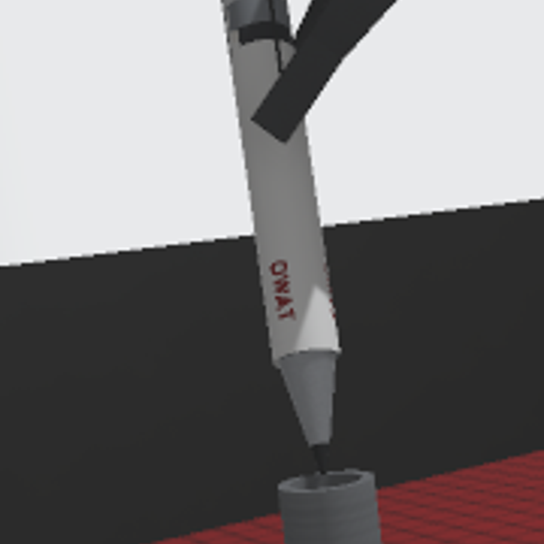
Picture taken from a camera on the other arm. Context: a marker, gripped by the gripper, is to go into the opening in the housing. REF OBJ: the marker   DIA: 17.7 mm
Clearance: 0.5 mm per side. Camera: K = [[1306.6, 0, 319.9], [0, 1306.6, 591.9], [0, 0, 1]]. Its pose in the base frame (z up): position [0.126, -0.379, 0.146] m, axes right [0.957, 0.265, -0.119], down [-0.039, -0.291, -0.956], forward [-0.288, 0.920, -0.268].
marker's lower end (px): [323, 474]
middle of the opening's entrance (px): [325, 481]
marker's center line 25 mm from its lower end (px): [310, 381]
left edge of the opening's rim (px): [289, 485]
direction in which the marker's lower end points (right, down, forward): [0.14, 0.99, -0.10]
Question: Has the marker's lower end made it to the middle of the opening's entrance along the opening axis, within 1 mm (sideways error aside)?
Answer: yes
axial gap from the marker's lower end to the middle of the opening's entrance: 0.5 mm
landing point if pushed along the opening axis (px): [324, 476]
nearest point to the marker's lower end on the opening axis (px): [325, 479]
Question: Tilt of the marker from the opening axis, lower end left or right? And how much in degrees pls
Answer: 1 degree right
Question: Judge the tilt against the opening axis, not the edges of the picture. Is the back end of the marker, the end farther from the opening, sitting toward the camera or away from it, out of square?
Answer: Away from it
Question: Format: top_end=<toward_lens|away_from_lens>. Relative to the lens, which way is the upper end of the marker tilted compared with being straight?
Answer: top_end=away_from_lens
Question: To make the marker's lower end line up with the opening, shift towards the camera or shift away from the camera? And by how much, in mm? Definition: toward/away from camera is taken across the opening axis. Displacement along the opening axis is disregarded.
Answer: Can't tell exactly from this view: somewhere between 16.0 mm towards and 2.0 mm away. A closer look or another angle would help.
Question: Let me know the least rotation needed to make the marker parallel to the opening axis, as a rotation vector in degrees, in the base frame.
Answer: [20, 7, 0]
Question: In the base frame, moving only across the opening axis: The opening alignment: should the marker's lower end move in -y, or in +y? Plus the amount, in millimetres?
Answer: Can't tell exactly from this view: somewhere between 12.0 mm -y and 2.0 mm -y. A closer look or another angle would help.
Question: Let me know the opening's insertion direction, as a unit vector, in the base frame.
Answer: [0.00, 0.00, -1.00]
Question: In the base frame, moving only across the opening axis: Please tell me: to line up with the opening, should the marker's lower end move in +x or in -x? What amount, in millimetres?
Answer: 2.3 mm +x
